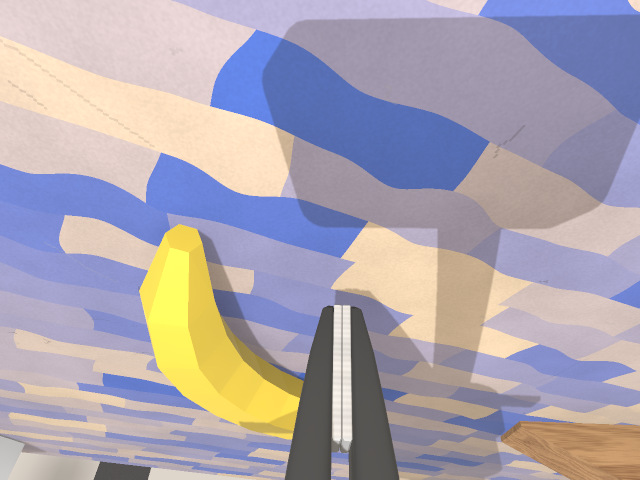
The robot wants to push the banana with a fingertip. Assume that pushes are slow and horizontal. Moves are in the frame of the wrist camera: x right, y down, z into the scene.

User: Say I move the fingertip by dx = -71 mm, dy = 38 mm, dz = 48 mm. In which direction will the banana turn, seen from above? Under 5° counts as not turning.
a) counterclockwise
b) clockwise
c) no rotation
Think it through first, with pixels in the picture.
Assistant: The push goes from [341, 314] to [163, 384].
In the picture, it goes mostly left.
The center of mass is at [251, 378].
The push's line passes above the center of mass.
Pushing left, above the center of mass, turns it counterclockwise.
Answer: a

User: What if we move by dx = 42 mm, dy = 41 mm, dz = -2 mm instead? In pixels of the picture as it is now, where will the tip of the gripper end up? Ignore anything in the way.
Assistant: [486, 460]

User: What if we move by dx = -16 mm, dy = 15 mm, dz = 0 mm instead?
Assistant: [286, 367]
